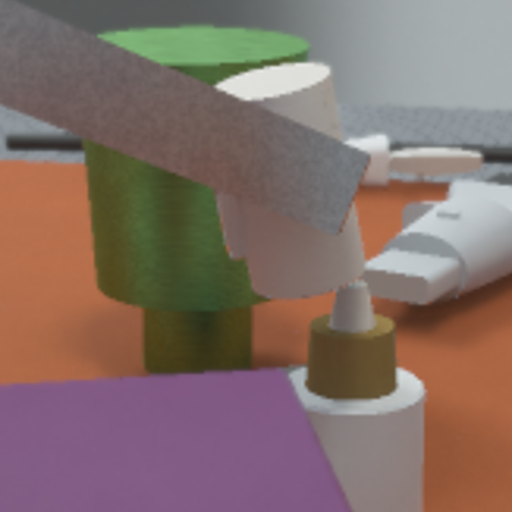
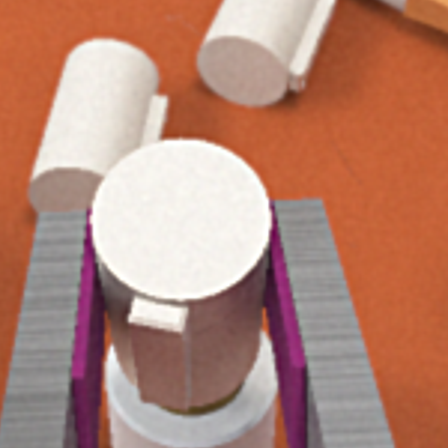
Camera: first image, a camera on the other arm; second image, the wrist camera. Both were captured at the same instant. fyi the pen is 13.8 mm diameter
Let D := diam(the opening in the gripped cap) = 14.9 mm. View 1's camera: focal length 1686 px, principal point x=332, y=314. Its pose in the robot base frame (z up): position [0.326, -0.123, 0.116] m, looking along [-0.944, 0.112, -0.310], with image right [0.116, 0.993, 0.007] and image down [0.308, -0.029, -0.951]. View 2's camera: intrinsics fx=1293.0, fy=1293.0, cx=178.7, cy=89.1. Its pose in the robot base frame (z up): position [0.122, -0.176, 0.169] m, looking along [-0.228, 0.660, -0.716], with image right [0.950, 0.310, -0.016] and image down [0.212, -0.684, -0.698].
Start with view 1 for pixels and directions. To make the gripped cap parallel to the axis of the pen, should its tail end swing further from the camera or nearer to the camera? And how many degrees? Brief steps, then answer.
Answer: If it were straight, the gripped cap would be seen about 73° from end-on
It's seen about 69° from end-on
Its tail end leans 73 - 69 = 4° nearer to the camera, so its leading end points further from the camera
Final answer: further, 4 deg
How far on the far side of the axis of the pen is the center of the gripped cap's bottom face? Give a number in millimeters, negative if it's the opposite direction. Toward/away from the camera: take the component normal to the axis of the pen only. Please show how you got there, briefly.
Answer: View 1: leading end at x=309, y=277, pen at x=352, y=284
View 2: leading end at x=186, y=335, pen at x=190, y=295
Let g be the gap along the axis, d the offset away from view 1's camera, and s the offset to the right in view 1
s ≈ -6.3 mm
In view 1 it looks 0.9 mm out along the axis: 0.96 g + 0.29 d = 0.9
In view 2 it looks -0.5 mm across the axis (right is positive): -0.9 d + 0.43 s = -0.5
Solving: g = 1.7 mm, d = -2.5 mm
Final answer: -2.5
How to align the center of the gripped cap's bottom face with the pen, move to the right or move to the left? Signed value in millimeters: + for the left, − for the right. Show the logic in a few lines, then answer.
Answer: Leading end at x=309, y=277, pen at x=352, y=284
Gap along the axis ≈ 1.8 mm
Pushed straight on, it lands at x=309, y=288
Its miss has a component of 43.4 px to the left
Scale that way ≈ 6.92 px/mm
Offset = 43.4 / 6.92 = 6.3 mm
Final answer: -6.3
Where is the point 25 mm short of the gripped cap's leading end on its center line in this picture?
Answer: x=276, y=110
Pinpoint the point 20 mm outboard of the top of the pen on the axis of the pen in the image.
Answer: x=354, y=148
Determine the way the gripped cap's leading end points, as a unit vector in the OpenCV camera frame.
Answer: [0.18, 0.91, 0.38]
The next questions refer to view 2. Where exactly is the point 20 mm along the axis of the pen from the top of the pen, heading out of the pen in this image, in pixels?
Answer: x=188, y=185
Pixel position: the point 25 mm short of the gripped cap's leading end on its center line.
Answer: x=181, y=236
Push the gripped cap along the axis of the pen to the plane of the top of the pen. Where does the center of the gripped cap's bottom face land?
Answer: x=187, y=344
